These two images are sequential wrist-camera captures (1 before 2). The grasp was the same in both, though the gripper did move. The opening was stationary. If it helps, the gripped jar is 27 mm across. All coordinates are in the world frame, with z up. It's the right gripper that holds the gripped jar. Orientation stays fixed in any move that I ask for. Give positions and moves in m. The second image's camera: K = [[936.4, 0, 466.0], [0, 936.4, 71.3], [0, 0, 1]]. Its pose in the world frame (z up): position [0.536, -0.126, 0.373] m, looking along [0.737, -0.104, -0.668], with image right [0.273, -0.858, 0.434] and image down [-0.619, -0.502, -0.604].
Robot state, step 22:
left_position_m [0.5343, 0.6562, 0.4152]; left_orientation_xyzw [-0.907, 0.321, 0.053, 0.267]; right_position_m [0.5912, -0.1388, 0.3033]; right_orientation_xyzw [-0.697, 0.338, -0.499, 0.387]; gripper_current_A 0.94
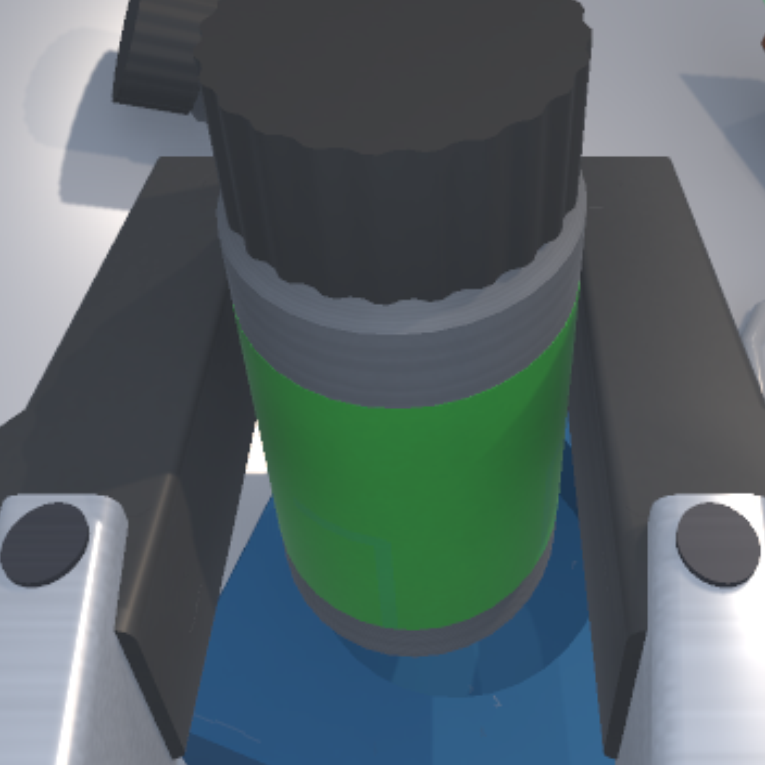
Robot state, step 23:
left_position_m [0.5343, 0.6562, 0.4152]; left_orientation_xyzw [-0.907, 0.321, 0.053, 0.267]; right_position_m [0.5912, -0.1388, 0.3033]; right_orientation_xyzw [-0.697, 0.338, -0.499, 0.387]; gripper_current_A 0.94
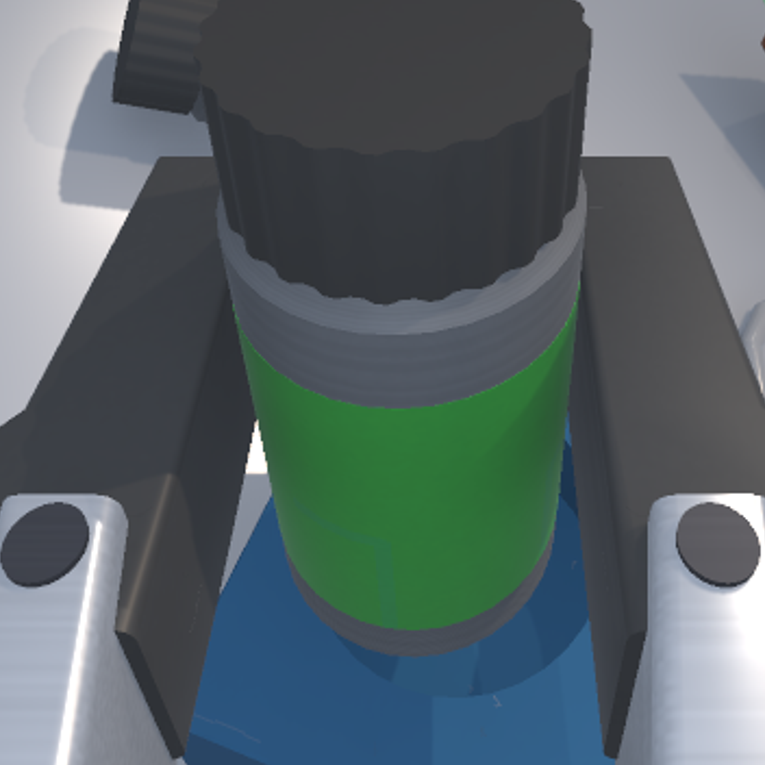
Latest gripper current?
0.94 A

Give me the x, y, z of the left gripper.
[0.5343, 0.6562, 0.4152]
